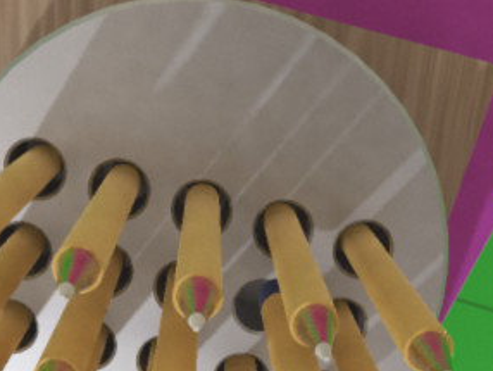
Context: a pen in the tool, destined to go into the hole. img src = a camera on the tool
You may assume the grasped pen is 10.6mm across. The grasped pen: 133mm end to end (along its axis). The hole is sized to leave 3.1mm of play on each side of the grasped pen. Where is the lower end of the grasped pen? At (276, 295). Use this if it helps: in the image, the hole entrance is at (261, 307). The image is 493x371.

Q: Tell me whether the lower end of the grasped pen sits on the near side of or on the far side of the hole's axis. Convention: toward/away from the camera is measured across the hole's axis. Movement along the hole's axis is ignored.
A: near side

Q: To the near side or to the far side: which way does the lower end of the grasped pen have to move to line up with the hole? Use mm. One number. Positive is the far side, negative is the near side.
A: 10.7

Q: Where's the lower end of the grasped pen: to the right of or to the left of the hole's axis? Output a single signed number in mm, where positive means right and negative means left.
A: 5.2
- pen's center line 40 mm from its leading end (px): (291, 349)
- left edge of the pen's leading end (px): (261, 298)
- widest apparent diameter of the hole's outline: 53 px
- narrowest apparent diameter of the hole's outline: 50 px
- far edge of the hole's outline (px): (266, 331)
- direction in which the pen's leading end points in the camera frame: [-0.01, -0.40, 0.92]
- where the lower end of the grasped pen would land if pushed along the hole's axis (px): (271, 271)
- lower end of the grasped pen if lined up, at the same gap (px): (265, 333)
